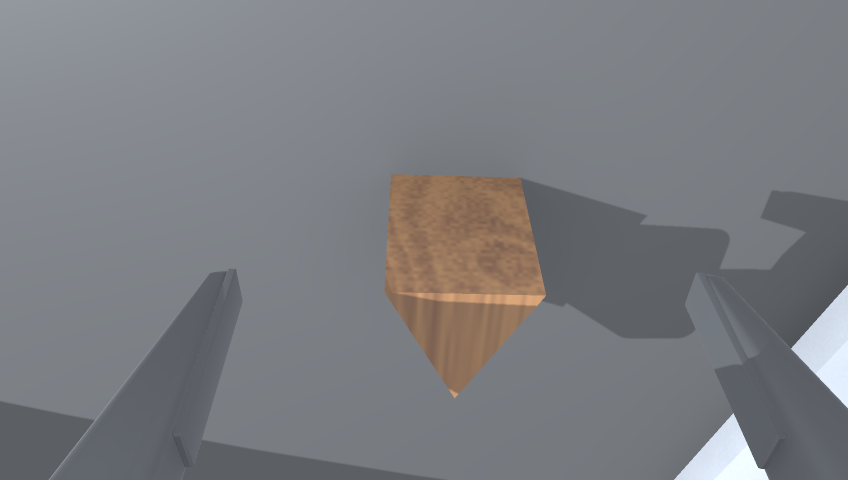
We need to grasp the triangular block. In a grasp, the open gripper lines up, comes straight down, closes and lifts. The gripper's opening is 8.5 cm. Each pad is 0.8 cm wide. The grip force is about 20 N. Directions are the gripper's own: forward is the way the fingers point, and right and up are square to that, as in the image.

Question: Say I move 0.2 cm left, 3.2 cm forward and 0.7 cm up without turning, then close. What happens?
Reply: The fingers miss it, and close on air.

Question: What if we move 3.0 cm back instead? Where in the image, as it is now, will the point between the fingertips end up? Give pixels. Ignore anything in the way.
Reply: (477, 420)

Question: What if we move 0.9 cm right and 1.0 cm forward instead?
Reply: (506, 252)

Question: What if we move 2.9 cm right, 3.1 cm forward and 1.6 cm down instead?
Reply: (577, 248)
